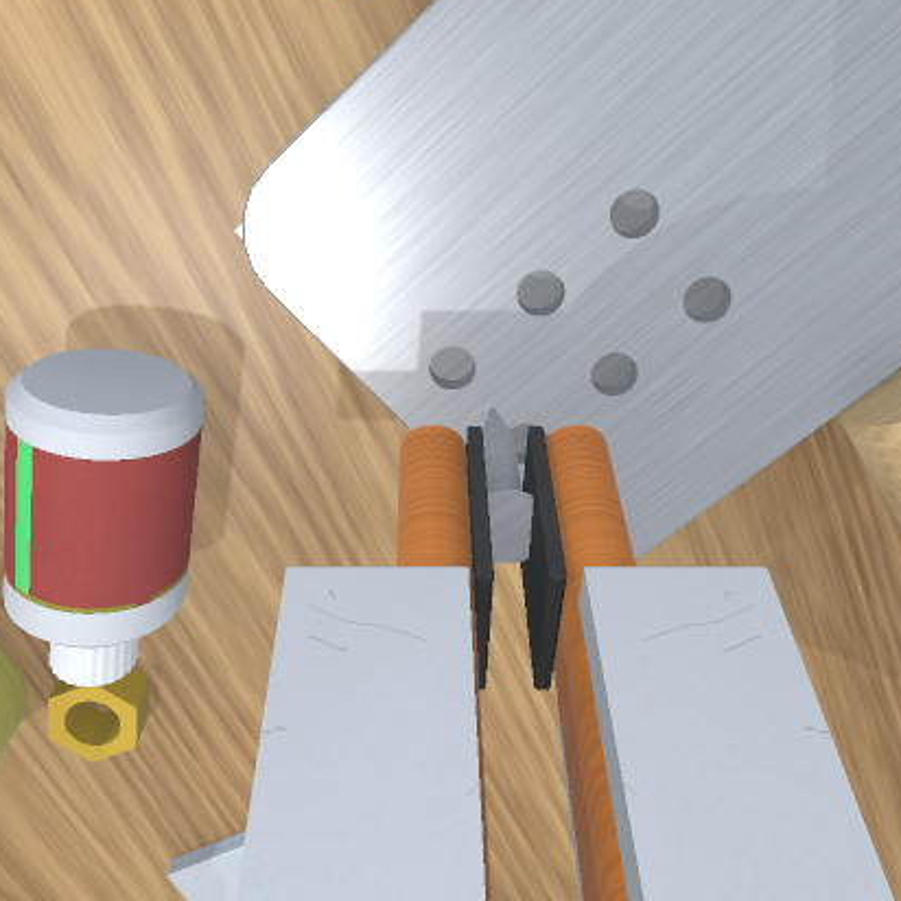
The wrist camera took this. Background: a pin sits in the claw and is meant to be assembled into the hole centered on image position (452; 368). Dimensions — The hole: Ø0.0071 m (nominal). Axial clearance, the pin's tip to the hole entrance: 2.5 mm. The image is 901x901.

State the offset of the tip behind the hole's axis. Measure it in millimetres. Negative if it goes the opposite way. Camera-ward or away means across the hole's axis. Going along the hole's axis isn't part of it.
+6.6
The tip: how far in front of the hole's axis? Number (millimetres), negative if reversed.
-6.6
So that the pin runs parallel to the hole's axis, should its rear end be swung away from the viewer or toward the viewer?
Toward
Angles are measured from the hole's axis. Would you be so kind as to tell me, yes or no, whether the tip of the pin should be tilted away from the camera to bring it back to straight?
Yes
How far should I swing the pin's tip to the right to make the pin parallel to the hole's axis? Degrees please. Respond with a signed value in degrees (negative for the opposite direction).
-1.4
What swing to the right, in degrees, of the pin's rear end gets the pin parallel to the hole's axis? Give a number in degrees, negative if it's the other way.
+1.4
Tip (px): [492, 409]
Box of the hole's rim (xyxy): [429, 346, 475, 389]
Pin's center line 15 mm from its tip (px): [500, 472]
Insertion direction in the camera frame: [0.00, -0.35, 0.94]
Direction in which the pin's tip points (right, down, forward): [0.00, -0.51, 0.86]
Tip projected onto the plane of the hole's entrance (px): [491, 403]
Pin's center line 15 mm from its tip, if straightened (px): [500, 455]
